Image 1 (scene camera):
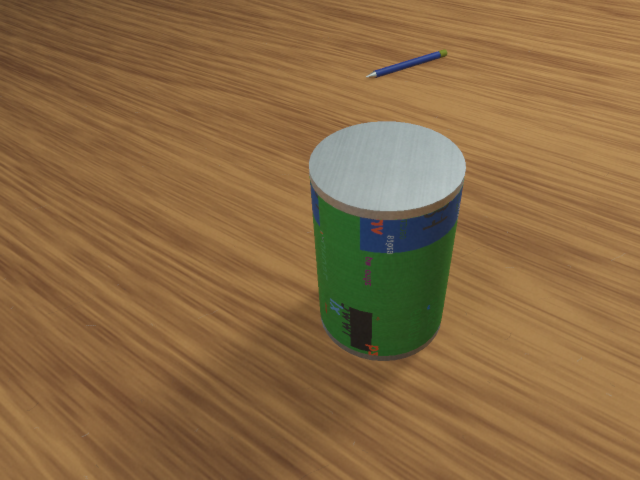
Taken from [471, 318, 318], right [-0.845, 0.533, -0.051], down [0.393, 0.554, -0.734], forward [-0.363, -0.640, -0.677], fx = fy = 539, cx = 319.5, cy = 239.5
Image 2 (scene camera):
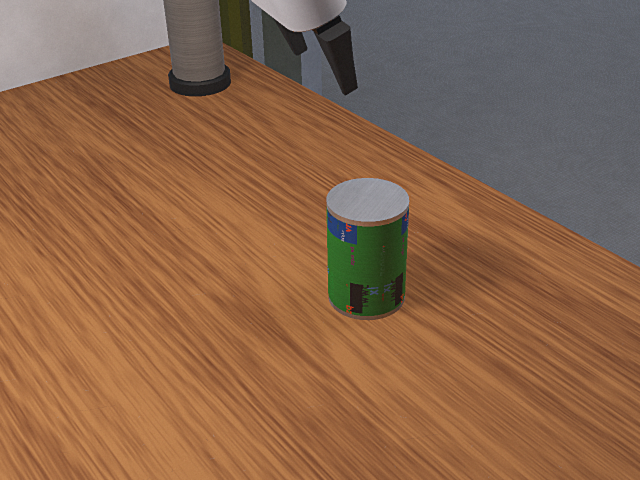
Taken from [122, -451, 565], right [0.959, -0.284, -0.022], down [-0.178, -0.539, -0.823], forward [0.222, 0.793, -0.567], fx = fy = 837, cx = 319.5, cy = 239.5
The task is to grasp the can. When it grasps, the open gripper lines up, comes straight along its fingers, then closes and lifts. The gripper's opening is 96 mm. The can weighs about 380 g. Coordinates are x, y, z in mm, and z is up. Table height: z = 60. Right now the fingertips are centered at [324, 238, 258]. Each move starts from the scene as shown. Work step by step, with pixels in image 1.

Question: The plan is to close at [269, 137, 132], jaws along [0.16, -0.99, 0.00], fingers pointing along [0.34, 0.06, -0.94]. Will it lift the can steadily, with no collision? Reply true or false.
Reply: Open fingertips: [401, 135] and [536, 202]
Their height above the table: 72 mm
Way in: clear.
Between the pads: nothing. They close 27 mm to the side of it.
Answer: false

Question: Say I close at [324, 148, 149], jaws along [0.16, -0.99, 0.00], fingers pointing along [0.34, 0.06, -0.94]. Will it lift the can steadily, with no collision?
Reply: Open fingertips: [338, 149] and [480, 229]
Their height above the table: 89 mm
Way in: clear.
The fingers overlap it by 25 mm from their tips.
Width at the pads: 71 mm
Once gripped, the pads press on it about 10° from head-on.
Weight: about 380 g
Center of mass: [382, 245]
The pads can hold that.
Answer: Yes.
